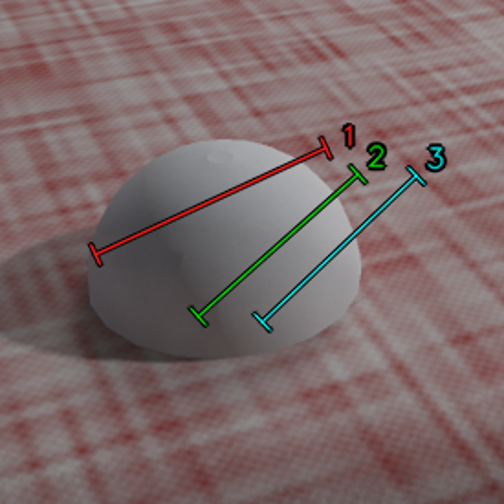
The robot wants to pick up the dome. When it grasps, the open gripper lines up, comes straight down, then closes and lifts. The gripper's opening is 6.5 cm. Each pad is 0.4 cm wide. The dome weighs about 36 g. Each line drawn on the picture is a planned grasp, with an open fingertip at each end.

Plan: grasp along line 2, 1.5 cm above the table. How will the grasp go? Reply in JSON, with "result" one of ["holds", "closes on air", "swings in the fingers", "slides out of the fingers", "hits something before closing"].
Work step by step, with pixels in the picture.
Open fingertips: (198, 316) and (357, 174)
Way in: clear.
The fingers overlap it by 1.2 cm from their tips.
They meet a corner or a slope.
That's too steep for friction to hold.
Answer: {"result": "slides out of the fingers"}
